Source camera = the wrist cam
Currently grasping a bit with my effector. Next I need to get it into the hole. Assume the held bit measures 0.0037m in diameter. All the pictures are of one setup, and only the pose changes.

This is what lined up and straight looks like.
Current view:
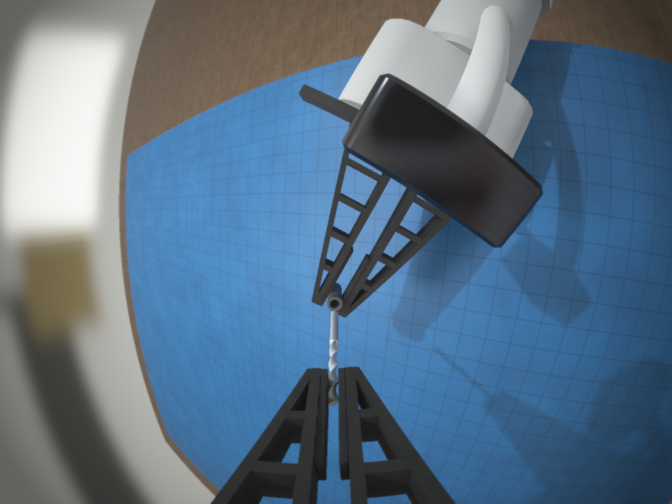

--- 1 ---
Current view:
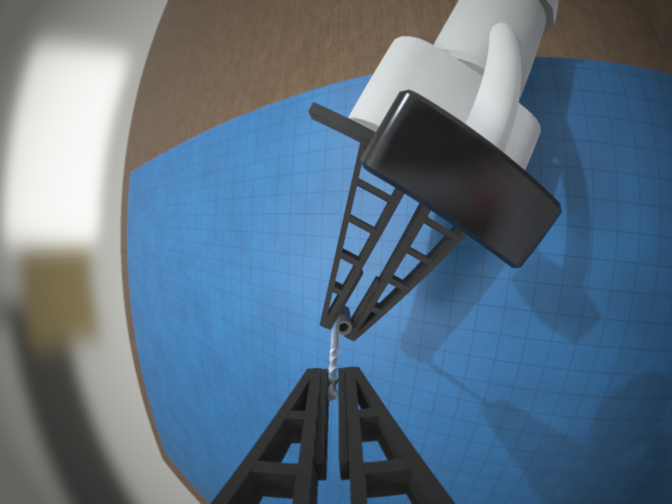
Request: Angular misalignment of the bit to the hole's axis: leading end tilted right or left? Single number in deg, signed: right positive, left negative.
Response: 0
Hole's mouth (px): (344, 327)
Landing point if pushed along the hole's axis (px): (335, 328)

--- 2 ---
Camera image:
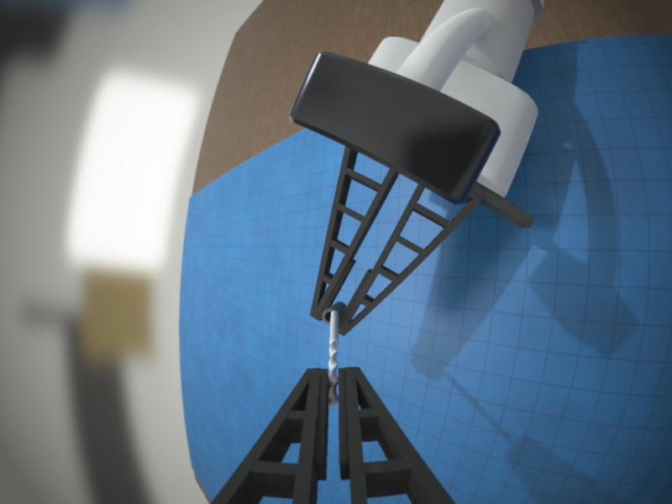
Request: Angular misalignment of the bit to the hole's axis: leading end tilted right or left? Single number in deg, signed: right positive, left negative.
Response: -13
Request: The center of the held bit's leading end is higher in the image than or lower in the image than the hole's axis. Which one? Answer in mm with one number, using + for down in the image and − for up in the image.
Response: -2.1
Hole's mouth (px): (329, 316)
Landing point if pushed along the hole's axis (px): (335, 313)

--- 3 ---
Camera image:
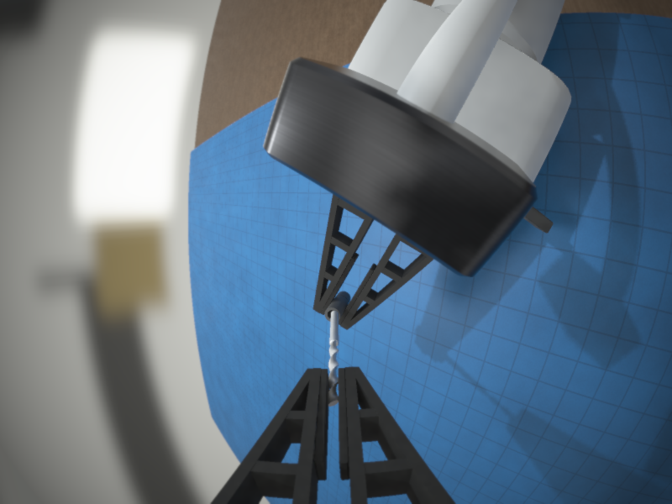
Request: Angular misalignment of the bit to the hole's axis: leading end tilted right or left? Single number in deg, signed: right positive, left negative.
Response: -15
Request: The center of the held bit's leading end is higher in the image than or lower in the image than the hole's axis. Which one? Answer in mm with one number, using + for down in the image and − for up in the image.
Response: -1.3
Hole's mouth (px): (332, 315)
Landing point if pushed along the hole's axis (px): (335, 313)

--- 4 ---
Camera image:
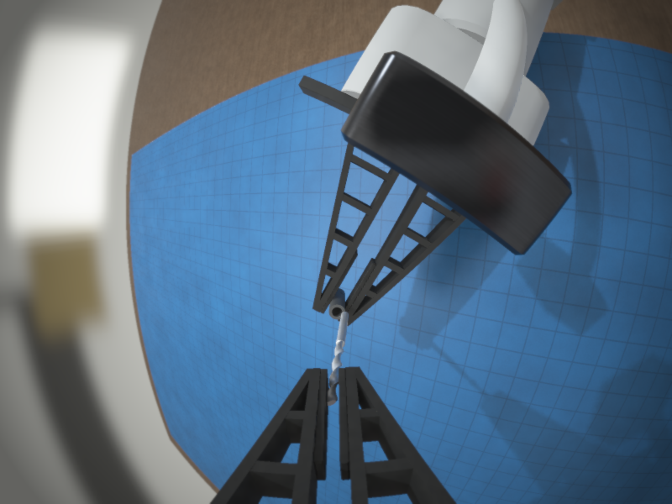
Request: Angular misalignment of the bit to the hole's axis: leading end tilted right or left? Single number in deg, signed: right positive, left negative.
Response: 4
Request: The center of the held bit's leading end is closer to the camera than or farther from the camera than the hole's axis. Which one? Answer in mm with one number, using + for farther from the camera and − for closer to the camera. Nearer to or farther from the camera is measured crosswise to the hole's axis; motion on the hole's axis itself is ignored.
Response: 0.8
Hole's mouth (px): (337, 312)
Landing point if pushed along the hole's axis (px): (345, 313)

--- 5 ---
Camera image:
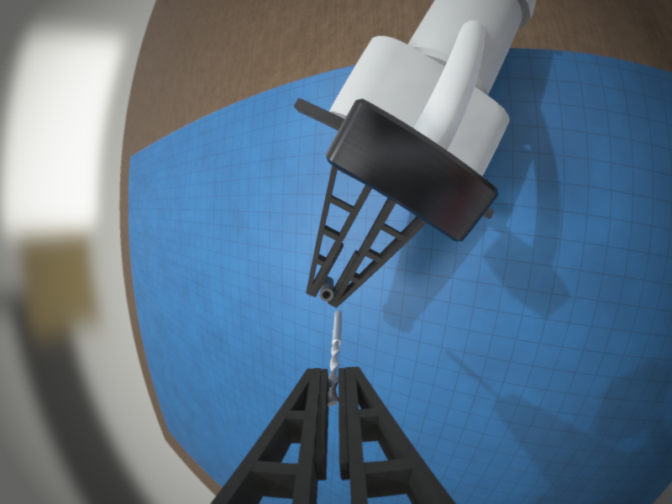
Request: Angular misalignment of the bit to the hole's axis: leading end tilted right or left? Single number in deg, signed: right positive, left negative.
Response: 2
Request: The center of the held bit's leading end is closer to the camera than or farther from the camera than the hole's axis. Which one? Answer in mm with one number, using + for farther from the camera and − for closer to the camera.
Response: -2.0
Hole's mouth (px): (326, 295)
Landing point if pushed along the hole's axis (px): (338, 292)

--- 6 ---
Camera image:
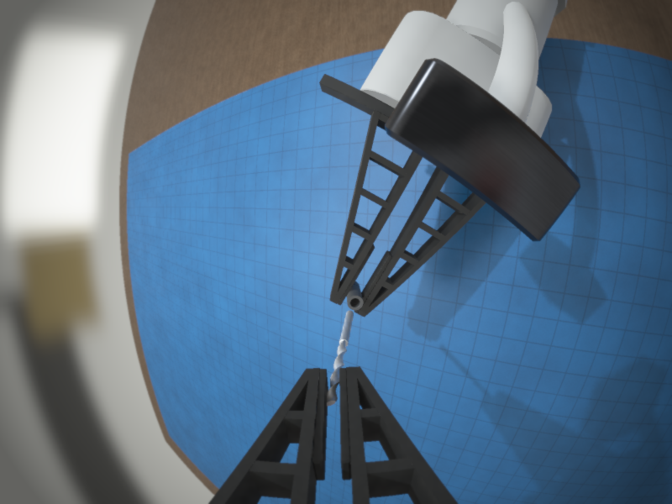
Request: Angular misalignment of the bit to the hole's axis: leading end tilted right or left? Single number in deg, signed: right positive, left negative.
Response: 8
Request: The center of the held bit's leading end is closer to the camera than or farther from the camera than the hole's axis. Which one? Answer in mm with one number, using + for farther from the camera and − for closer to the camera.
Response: 2.3
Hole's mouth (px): (355, 303)
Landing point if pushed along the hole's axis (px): (349, 307)

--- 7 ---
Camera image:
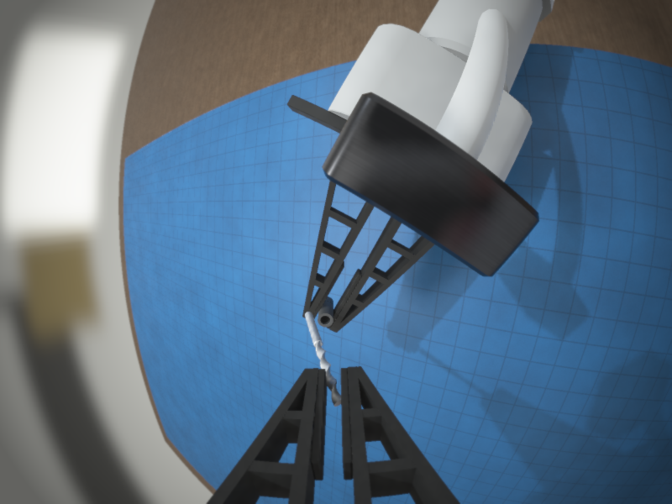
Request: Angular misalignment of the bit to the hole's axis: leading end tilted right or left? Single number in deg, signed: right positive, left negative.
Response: -13
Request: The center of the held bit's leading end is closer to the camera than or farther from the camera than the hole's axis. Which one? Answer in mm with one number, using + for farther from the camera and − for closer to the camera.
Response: -5.9
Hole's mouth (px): (325, 320)
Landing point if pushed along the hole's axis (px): (310, 307)
